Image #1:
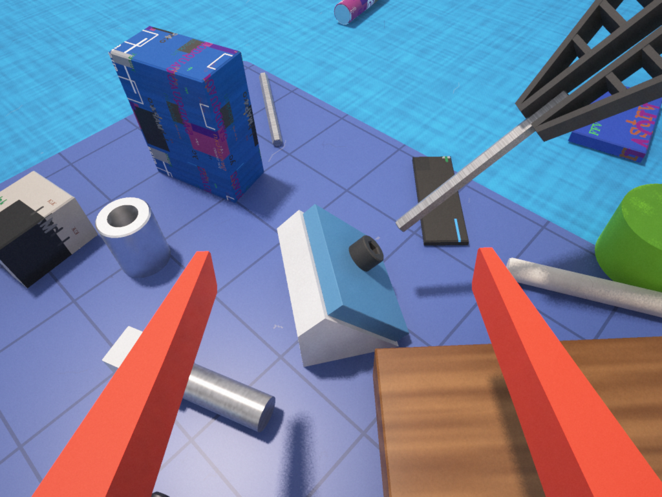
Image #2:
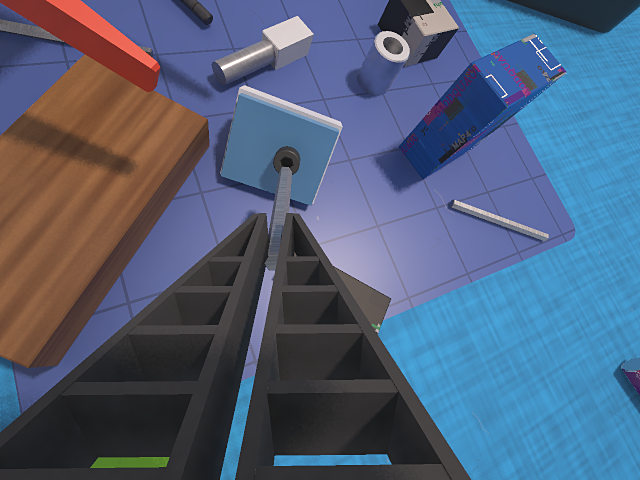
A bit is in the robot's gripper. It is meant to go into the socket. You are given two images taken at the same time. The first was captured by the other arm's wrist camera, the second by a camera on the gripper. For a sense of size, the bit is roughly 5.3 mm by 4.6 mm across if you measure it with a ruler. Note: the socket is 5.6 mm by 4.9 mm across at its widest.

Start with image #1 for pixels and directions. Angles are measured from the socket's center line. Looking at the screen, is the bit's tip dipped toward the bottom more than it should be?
Yes
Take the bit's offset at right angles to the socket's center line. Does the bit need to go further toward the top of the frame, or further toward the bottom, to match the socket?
Further toward the bottom
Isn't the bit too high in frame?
Yes
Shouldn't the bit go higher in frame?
No
